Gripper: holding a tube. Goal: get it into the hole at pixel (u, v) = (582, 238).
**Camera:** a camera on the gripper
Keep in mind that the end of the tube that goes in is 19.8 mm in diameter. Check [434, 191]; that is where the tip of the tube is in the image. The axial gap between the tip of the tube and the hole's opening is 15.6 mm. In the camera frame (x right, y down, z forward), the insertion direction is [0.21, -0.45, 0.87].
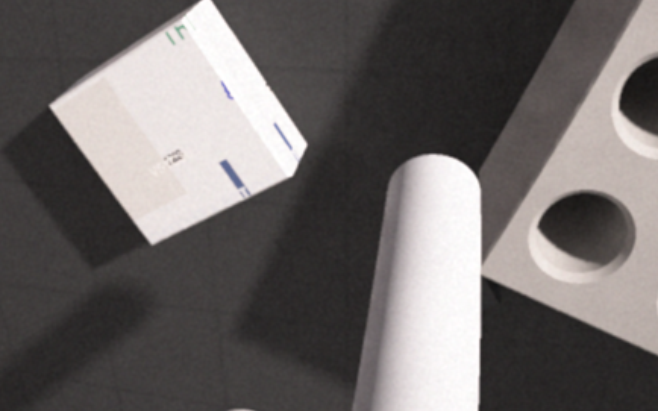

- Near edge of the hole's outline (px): [583, 196]
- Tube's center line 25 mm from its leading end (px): [428, 266]
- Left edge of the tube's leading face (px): [393, 193]
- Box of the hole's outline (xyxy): [536, 196, 628, 276]
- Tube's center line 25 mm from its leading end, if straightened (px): [425, 254]
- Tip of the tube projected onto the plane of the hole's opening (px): [438, 159]
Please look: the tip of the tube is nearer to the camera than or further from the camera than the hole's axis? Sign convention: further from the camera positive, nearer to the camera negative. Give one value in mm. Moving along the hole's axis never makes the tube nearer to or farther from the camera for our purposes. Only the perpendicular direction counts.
-22.7
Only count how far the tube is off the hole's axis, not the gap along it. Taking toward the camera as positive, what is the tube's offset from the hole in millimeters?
22.7 mm
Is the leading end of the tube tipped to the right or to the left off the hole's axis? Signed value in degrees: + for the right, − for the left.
-1
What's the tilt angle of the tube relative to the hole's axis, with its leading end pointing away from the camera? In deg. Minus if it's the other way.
-6
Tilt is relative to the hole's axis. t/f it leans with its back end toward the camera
false
